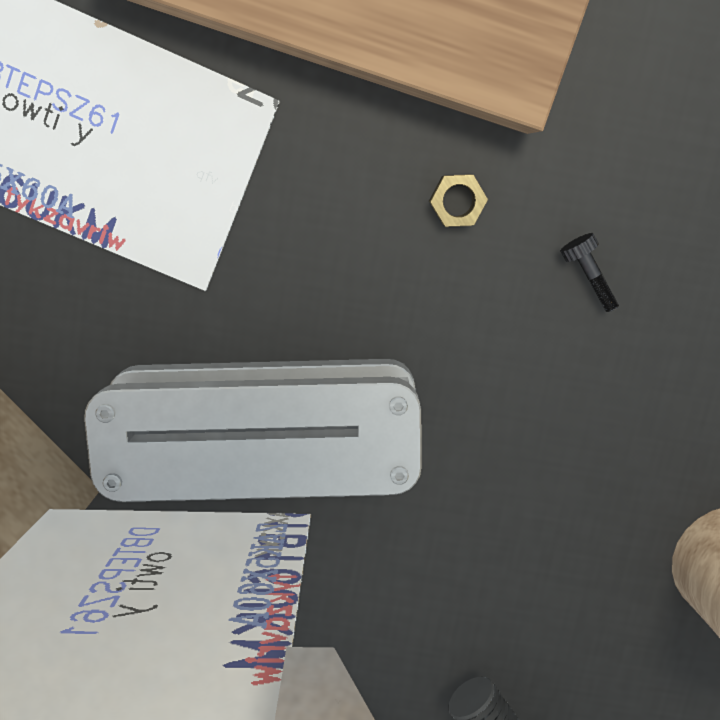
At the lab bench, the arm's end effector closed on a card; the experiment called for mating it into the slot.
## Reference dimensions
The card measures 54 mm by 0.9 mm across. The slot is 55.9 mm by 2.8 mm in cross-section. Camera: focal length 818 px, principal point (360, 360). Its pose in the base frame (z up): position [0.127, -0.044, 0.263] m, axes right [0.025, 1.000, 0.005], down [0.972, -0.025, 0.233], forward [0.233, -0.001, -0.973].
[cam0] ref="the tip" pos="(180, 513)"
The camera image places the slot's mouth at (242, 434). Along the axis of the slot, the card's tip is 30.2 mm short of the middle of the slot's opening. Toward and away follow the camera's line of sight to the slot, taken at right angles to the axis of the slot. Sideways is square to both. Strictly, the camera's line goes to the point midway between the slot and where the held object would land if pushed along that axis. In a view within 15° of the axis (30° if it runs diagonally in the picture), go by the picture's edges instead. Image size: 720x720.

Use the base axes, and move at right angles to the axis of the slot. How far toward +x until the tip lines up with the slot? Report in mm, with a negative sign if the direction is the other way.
-7

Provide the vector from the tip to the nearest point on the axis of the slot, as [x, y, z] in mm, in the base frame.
[-6.7, 9.3, 0.0]

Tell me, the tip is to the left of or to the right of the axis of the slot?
left

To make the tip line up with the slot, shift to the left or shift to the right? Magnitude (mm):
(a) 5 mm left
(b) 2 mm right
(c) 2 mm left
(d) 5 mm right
d

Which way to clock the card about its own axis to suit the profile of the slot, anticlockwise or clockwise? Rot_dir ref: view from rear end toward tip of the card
anticlockwise

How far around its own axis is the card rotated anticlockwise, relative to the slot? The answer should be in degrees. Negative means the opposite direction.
-3

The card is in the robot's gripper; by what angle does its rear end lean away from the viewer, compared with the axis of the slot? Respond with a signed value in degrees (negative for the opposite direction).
-2

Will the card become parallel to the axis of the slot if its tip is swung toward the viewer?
yes

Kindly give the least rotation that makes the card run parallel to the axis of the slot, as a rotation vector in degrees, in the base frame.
[0, 2, 0]

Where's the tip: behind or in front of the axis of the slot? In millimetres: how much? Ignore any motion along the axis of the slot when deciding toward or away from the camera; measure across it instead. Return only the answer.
10 mm behind

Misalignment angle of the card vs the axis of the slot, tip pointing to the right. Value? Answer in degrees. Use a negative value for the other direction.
1

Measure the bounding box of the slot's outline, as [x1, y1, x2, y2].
[126, 426, 358, 443]

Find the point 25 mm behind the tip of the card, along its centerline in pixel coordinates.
(150, 566)

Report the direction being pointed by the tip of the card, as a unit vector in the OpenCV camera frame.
[-0.01, -0.19, 0.98]

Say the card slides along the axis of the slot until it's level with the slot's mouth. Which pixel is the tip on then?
(206, 461)

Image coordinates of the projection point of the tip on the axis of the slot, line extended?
(222, 481)
